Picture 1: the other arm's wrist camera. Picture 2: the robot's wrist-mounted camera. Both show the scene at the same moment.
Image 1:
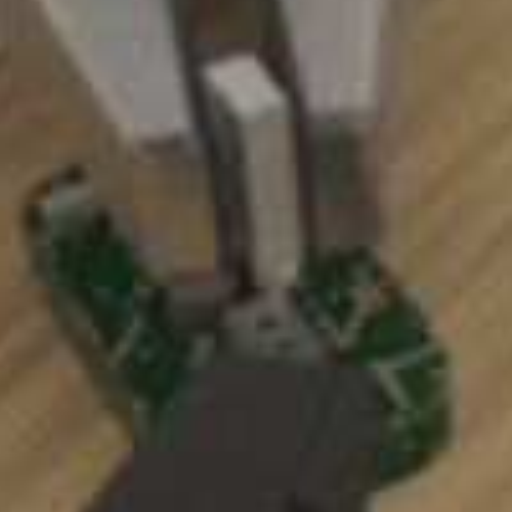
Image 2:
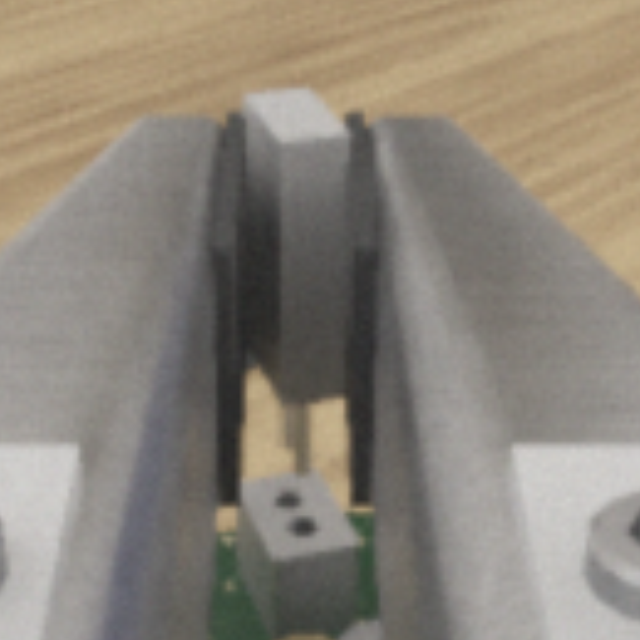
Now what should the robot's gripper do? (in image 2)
It's lined up and straight, so slide it straight in.

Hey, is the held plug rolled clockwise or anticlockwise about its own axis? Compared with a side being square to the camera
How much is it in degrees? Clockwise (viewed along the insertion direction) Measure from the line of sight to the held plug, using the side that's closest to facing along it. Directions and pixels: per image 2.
Can't tell exactly from this view: probably between 13° anticlockwise and 42° anticlockwise. A closer look or another angle would help.

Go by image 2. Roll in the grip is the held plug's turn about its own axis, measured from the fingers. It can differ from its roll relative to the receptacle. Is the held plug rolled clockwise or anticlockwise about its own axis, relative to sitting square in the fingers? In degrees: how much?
Hard to tell from this view: probably between 14° anticlockwise and 43° anticlockwise. A closer look or another angle would help.

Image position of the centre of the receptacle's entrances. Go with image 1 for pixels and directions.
(274, 330)

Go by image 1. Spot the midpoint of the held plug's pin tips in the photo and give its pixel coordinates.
(270, 294)

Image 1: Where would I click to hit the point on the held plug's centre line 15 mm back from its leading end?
(256, 178)

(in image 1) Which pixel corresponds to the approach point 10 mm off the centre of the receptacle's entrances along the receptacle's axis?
(265, 256)

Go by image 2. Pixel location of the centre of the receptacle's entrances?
(295, 512)

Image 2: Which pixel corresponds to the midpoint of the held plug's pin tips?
(295, 458)

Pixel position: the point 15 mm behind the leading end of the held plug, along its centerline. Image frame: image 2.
(296, 269)

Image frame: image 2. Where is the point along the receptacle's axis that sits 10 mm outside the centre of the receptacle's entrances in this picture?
(296, 395)

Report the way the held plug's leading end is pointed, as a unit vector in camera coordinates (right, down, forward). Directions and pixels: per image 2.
[0.00, 0.88, 0.48]

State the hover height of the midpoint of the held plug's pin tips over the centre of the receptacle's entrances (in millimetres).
4.8

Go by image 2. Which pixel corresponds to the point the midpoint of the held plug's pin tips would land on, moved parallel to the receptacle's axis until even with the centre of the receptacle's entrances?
(295, 513)

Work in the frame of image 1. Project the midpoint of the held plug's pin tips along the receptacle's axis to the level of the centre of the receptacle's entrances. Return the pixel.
(274, 329)

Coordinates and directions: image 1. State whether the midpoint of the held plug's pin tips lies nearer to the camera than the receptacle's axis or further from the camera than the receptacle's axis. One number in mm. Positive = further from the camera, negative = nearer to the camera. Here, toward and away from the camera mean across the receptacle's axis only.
+0.1
